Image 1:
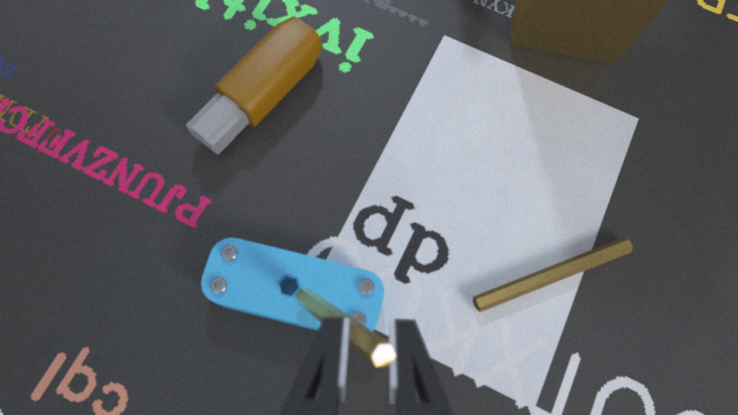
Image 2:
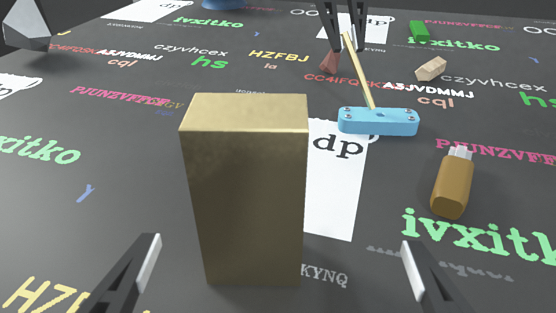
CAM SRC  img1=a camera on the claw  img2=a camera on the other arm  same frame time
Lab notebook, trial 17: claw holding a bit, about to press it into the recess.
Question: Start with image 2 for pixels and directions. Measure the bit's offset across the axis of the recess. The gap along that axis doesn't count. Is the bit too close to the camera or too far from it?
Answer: Too far
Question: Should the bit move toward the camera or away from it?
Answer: toward
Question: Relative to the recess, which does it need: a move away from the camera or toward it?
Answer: toward
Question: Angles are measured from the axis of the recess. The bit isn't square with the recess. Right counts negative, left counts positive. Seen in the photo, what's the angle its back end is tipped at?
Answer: 28°
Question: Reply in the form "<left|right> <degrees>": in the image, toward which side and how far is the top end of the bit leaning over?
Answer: left 28
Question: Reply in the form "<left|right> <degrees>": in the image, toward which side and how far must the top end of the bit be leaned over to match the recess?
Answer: right 28
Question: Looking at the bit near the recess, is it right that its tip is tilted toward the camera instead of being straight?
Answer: Yes
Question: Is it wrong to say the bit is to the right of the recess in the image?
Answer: Yes
